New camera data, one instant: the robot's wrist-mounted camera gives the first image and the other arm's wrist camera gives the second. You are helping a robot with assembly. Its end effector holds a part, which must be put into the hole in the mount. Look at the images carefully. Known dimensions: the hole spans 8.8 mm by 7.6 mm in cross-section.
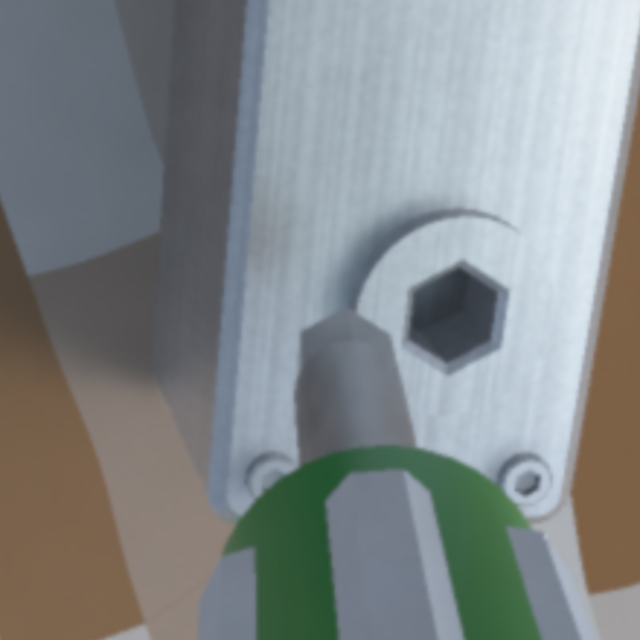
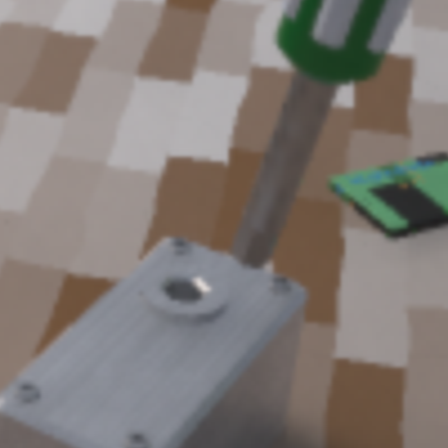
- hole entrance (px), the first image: (455, 318)
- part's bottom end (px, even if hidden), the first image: (343, 356)
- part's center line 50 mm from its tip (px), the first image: (379, 603)
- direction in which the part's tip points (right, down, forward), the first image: [0.06, -0.44, 0.90]
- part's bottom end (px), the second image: (249, 257)
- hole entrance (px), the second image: (184, 288)
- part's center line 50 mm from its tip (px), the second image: (327, 50)
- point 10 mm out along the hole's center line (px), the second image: (189, 248)
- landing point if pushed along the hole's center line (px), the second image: (240, 314)
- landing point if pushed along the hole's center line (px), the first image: (306, 303)
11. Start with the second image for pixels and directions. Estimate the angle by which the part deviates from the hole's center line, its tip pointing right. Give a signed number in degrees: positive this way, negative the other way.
-9.4
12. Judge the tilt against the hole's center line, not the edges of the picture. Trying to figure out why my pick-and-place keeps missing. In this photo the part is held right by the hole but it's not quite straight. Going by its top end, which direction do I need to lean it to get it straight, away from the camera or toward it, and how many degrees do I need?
Away from the camera, 5.8°
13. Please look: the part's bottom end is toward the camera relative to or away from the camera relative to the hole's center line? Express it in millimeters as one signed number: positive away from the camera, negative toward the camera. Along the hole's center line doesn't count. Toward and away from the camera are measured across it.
-6.2
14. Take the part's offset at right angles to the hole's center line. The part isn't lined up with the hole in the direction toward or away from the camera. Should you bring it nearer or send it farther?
Farther
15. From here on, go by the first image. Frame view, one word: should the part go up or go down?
down
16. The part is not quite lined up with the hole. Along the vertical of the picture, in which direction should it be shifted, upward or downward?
Downward
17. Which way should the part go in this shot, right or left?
It should go right.
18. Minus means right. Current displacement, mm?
13.4 mm
